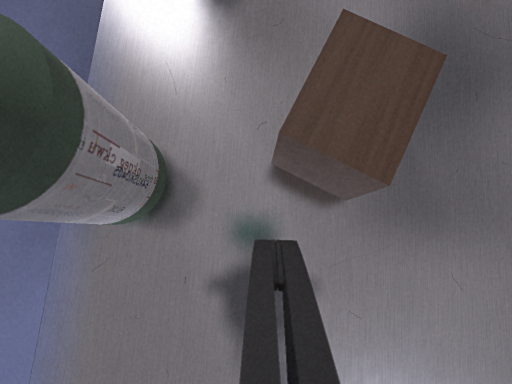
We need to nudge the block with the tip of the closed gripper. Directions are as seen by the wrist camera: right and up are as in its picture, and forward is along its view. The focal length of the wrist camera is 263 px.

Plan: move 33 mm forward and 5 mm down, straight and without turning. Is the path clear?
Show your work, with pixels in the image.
Path of the gripper's tip: (275, 243) to (270, 240)
Height above the table: 46 mm to 12 mm
Nothing is in the way.
Answer: Yes.

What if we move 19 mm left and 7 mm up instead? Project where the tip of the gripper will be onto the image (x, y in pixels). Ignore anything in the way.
(233, 227)

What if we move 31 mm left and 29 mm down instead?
(207, 305)

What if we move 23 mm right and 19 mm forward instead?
(315, 236)

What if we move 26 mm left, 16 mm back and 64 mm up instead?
(213, 90)

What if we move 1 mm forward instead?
(275, 243)

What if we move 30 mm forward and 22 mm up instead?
(271, 194)

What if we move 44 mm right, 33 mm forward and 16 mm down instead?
(346, 259)
